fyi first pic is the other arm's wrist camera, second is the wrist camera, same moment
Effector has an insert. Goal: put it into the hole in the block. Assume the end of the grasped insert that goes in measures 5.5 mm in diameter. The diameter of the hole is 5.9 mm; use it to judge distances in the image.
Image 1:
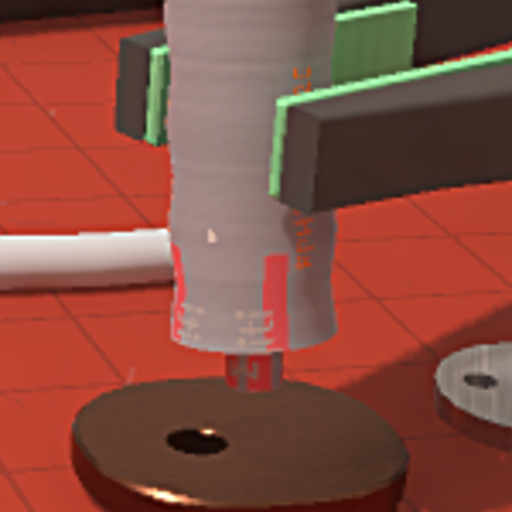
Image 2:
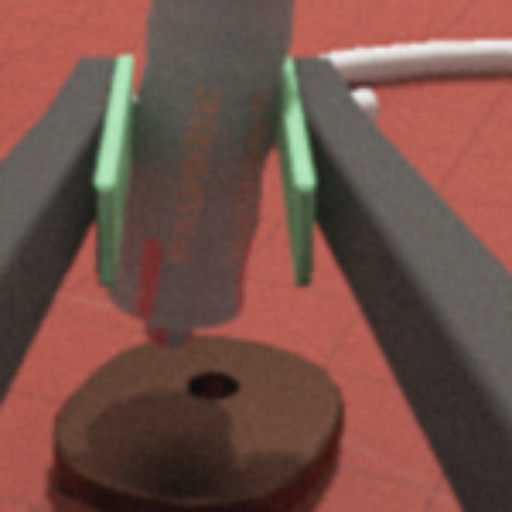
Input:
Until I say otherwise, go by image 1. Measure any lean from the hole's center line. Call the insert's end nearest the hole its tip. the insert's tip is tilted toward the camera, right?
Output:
yes
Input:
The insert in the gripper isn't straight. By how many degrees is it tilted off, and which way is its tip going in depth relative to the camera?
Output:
6.8°, tip toward the camera
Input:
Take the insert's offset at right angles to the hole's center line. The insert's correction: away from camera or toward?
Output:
Away from the camera.
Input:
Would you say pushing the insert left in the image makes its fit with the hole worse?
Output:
No
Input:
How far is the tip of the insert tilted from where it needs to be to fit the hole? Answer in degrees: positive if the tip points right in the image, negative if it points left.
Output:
+5.9°
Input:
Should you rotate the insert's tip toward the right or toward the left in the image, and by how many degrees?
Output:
Toward the left, 5.9°
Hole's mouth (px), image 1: (196, 441)
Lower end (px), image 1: (254, 384)
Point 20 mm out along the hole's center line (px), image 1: (214, 249)
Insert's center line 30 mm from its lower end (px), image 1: (251, 72)
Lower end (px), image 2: (168, 335)
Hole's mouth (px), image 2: (212, 385)
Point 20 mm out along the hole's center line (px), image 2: (212, 219)
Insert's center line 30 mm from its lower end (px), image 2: (211, 77)
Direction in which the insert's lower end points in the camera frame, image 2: [-0.16, 0.95, 0.26]
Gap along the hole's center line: 0.0074 m
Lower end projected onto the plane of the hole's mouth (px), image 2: (168, 396)
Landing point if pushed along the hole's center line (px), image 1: (247, 454)
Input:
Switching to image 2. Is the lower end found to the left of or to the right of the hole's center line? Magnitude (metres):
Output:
Left, 0.0049 m
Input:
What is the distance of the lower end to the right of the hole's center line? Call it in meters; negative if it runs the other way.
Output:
-0.0049
